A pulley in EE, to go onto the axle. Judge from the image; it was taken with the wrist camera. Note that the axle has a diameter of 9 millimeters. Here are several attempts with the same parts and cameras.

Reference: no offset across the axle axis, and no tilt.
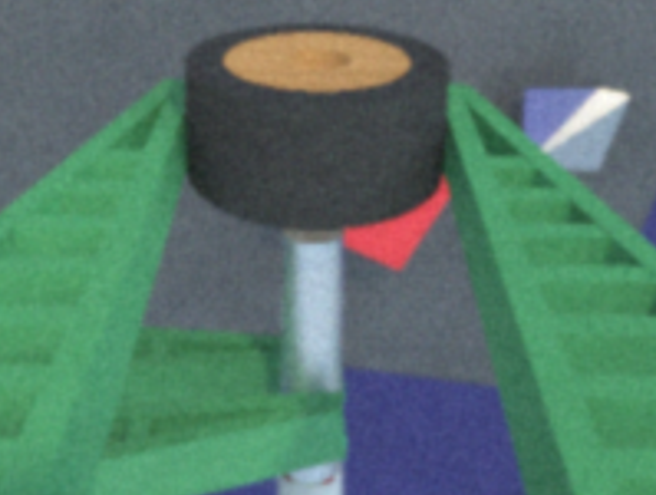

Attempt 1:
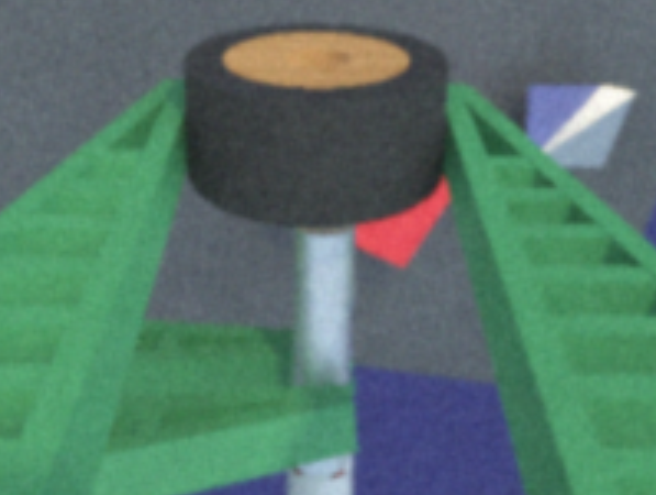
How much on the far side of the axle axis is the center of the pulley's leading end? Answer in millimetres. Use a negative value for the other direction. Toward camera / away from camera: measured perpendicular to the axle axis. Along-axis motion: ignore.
0

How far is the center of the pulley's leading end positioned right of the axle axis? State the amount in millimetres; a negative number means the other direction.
-2

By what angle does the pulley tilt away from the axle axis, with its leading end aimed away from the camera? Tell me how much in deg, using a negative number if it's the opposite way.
-1
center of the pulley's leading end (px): [315, 173]
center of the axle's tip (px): [325, 222]
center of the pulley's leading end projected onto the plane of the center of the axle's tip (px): [314, 221]

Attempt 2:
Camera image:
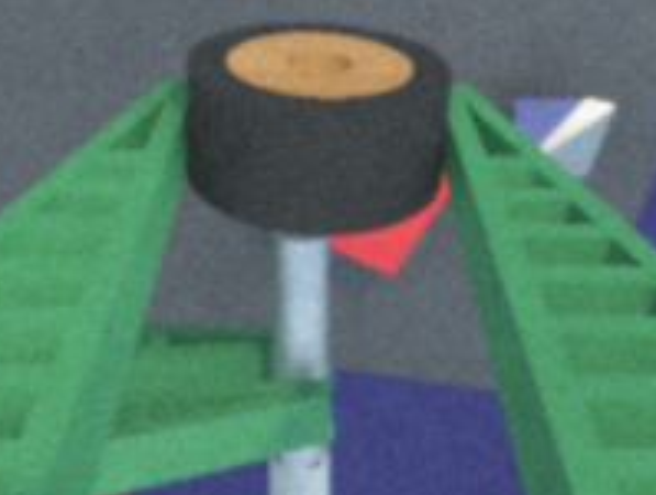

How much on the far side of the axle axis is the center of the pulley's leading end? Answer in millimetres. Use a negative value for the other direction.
-11

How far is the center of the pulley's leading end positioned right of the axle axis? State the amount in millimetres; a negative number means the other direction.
+2

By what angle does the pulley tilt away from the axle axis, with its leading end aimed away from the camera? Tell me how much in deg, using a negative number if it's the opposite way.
+2
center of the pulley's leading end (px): [313, 176]
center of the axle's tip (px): [302, 229]
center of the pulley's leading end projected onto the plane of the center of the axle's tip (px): [312, 262]

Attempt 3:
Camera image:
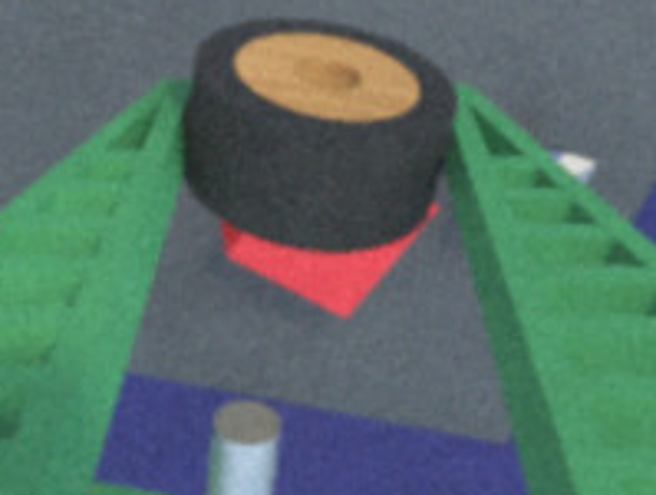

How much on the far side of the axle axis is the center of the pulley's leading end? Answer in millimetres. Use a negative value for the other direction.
+21

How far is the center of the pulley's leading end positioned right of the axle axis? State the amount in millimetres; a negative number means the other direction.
+4

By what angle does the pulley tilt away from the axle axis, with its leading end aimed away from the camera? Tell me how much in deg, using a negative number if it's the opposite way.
+5
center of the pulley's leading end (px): [307, 180]
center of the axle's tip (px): [247, 422]
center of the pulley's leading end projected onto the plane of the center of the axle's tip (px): [288, 335]

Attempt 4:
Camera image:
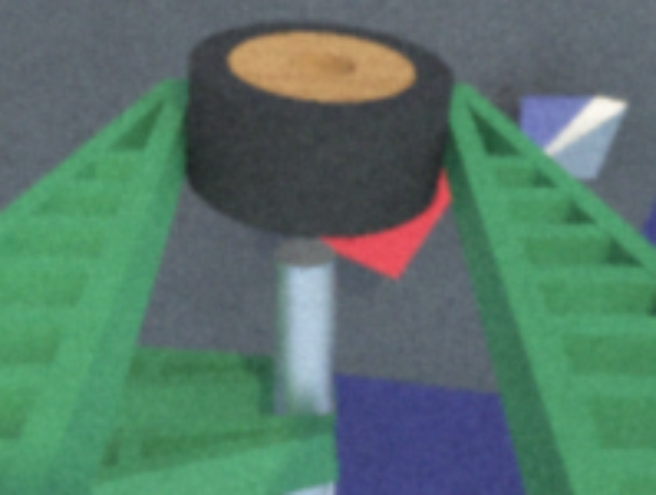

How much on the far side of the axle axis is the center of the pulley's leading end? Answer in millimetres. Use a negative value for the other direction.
+1

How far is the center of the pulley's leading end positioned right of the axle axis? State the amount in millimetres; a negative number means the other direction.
+1

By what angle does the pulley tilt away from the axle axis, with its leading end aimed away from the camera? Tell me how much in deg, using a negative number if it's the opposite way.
+3
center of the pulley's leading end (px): [312, 177]
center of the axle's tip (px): [305, 252]
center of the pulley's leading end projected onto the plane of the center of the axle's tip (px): [311, 248]

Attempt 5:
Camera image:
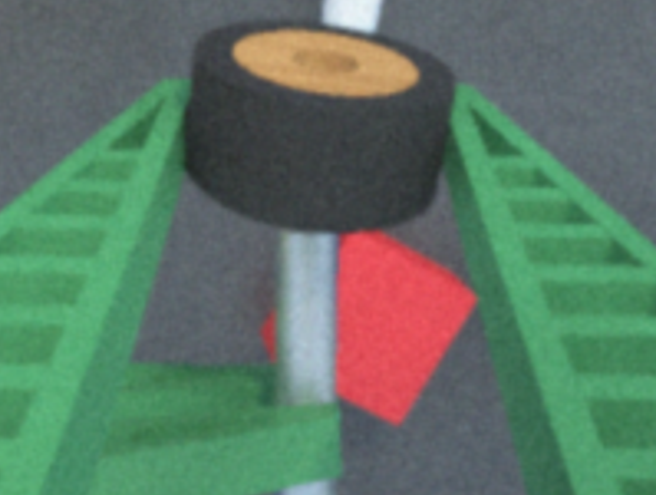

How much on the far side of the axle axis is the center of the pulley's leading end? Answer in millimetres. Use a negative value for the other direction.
0

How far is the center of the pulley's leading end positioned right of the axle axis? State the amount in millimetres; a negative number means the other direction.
0

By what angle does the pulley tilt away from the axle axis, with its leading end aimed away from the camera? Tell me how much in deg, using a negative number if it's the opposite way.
+13
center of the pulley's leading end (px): [309, 174]
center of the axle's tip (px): [308, 227]
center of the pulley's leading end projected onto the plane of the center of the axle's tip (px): [309, 227]

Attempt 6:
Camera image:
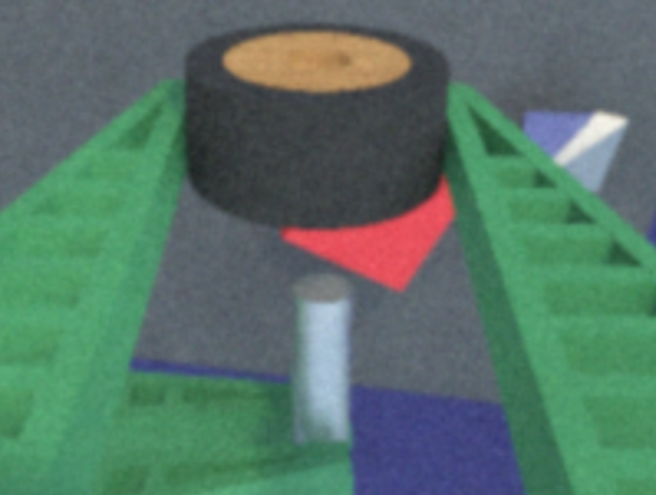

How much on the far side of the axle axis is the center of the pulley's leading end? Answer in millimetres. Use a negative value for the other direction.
-3

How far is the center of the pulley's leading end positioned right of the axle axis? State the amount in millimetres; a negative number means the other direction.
-1

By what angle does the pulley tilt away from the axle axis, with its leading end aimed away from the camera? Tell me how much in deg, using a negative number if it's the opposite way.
0
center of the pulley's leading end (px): [315, 174]
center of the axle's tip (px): [323, 288]
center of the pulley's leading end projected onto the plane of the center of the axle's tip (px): [312, 299]

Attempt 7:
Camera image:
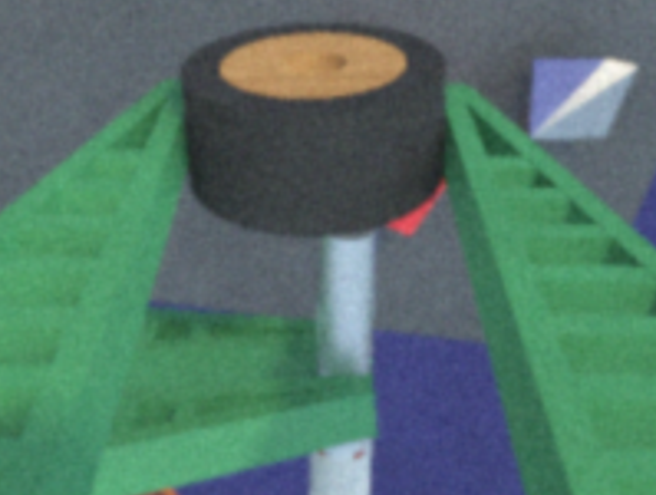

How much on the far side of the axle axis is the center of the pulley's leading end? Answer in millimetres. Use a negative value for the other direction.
-8

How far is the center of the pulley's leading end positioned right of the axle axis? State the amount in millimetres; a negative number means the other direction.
-5

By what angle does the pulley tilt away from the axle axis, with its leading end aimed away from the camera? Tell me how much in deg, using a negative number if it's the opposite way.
-1
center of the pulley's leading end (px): [317, 176]
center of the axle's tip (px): [348, 225]
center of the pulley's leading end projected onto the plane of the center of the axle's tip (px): [315, 253]
